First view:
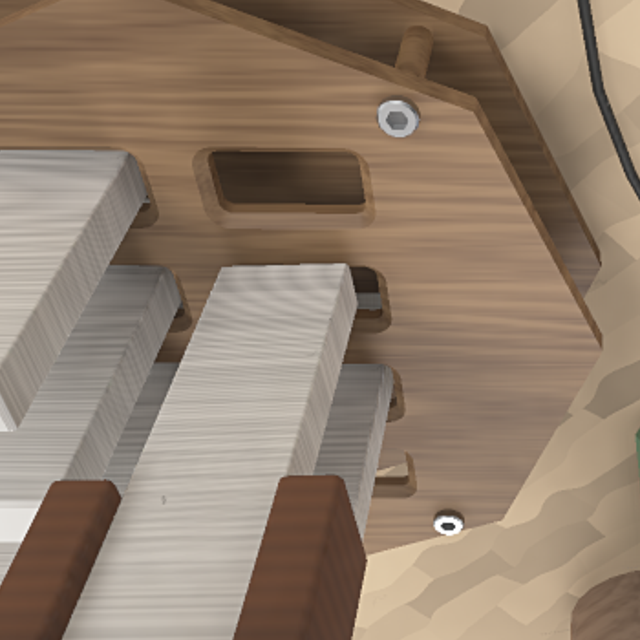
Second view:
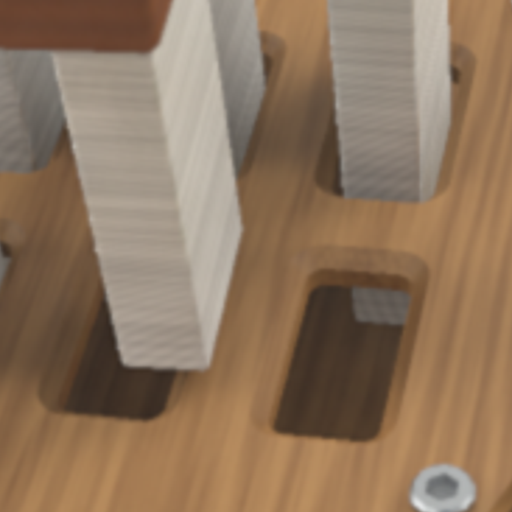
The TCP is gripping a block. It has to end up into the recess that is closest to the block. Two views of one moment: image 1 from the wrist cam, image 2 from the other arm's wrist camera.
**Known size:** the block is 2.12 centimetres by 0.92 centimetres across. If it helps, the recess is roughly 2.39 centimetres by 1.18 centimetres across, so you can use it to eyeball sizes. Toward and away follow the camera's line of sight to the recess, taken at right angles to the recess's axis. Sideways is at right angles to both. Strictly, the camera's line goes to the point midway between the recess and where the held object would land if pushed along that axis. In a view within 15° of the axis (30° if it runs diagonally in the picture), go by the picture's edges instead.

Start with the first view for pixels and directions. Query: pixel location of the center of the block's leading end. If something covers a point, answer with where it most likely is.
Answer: (291, 283)
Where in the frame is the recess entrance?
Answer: (309, 300)
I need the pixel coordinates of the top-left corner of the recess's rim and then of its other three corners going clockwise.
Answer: (232, 272), (374, 273), (382, 325), (247, 325)
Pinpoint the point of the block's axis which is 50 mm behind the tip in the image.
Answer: (208, 525)
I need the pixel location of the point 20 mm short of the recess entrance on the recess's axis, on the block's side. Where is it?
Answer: (284, 381)
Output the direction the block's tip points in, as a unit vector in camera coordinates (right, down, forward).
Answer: [0.01, -0.65, 0.76]
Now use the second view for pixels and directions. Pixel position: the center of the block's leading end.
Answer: (184, 298)
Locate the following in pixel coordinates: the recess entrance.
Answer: (132, 321)
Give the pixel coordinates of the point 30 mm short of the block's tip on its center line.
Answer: (143, 76)
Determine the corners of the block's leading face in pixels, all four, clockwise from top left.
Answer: (166, 231), (236, 234), (203, 370), (130, 365)
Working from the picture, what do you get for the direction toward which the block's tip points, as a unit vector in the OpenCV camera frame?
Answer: [0.09, 0.61, 0.79]
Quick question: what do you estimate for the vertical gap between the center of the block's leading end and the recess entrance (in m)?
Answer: 0.003 m
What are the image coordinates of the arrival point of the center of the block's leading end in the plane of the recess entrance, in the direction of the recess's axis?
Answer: (187, 315)
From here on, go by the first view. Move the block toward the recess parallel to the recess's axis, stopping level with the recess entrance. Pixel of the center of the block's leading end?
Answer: (294, 273)
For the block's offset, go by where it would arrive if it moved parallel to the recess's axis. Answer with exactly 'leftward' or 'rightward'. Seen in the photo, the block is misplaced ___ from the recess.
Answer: leftward
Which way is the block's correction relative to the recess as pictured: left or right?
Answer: Right
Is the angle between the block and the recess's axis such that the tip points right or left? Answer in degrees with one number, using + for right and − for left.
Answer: 0
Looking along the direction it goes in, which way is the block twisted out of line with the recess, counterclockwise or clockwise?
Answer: It's twisted 3° counterclockwise out of line.
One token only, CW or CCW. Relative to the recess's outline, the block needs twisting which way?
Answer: CW
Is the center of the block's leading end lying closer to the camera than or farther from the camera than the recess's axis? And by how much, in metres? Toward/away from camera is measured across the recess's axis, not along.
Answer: Closer, 0.005 m
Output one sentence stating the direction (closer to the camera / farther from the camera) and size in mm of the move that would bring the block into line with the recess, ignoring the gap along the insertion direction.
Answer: Move it 5 mm farther from the camera.
